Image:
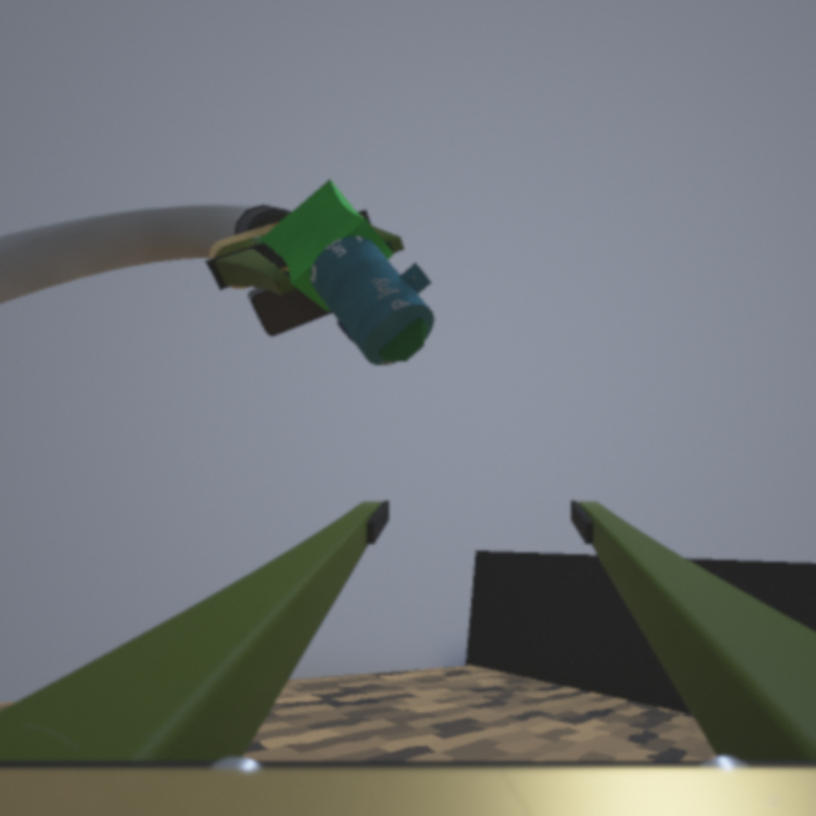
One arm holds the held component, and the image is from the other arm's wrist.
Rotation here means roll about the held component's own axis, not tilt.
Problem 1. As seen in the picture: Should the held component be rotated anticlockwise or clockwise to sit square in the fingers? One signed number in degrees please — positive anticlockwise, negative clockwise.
-26

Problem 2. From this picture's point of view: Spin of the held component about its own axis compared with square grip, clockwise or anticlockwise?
Anticlockwise

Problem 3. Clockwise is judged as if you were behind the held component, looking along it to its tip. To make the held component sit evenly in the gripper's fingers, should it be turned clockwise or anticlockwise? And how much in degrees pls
26° anticlockwise

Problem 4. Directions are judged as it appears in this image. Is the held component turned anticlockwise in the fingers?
Yes
